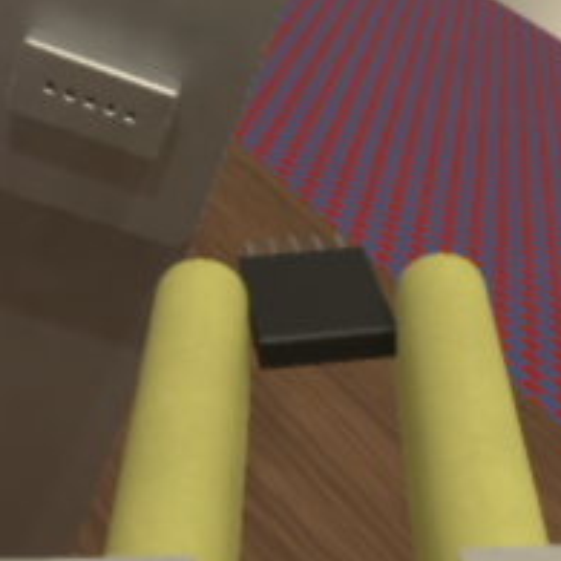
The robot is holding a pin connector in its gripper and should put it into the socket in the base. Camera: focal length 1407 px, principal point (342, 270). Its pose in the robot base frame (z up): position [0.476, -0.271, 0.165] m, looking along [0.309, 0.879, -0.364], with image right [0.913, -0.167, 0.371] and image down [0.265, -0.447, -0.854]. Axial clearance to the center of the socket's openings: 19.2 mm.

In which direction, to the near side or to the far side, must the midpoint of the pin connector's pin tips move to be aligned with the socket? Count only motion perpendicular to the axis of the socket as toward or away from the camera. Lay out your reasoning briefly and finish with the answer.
Leading end at (292, 240), socket at (90, 101)
Gap along the axis ≈ 19.2 mm
Pushed straight in, it lands at (290, 181)
Its miss has a component of 45.1 px to the far side
Scale that way ≈ 7.67 px/mm
Offset = 45.1 / 7.67 = 5.9 mm
So: near side

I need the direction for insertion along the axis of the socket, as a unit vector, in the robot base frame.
[0.13, 0.99, 0.00]

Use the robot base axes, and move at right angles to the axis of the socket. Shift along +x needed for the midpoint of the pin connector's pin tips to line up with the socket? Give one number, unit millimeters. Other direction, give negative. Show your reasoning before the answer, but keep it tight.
Move right ≈ -25.7 mm, along [0.97, -0.13, 0.19]
Move to the far side ≈ -5.9 mm, along [0.19, -0.02, -0.98]
x: -25.7 × 0.97 + -5.9 × 0.19 = -26.0 mm
So: -26.0

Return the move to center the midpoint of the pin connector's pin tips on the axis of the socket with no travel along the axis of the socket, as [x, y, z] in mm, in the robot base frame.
[-26.1, 3.5, 1.0]

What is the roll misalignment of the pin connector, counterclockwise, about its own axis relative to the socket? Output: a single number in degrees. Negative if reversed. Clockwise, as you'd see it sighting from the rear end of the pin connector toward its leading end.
23

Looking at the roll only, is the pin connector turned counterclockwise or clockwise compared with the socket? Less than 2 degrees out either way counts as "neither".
counterclockwise

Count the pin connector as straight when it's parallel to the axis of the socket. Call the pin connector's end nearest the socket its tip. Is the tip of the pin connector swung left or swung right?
It's swung left.

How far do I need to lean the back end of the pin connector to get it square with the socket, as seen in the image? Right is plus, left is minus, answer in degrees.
-8°
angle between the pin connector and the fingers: 9 degrees
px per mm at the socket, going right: 8.4
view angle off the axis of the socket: 19 degrees
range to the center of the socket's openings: 17.5 cm
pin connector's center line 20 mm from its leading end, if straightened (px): (295, 318)
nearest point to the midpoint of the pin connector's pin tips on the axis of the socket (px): (70, 154)
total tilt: 8 degrees
